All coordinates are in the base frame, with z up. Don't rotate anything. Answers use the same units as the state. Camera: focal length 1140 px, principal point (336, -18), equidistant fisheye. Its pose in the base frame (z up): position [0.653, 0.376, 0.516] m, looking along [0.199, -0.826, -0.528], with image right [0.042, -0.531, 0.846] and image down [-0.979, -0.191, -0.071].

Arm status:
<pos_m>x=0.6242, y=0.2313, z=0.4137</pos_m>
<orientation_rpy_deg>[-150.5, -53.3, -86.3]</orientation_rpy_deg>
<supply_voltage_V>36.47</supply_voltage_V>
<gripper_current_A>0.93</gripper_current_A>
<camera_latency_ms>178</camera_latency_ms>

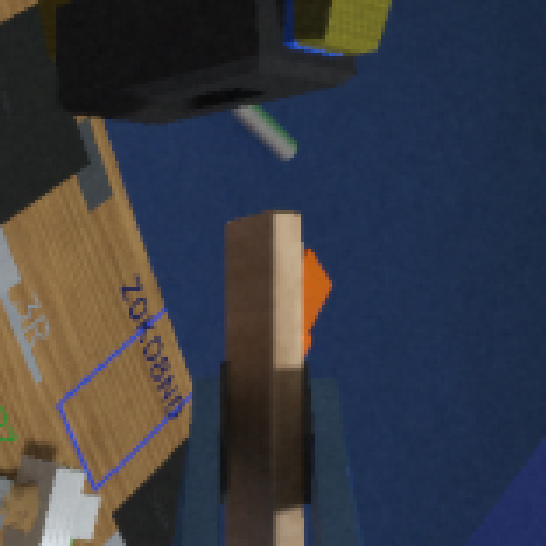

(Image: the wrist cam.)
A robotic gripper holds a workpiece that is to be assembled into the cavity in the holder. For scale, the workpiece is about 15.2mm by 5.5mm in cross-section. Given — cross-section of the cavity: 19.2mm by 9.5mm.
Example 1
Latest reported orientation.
[-150.5, -53.3, -86.3]
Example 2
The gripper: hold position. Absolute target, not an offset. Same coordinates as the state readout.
x=0.6242, y=0.2313, z=0.4137
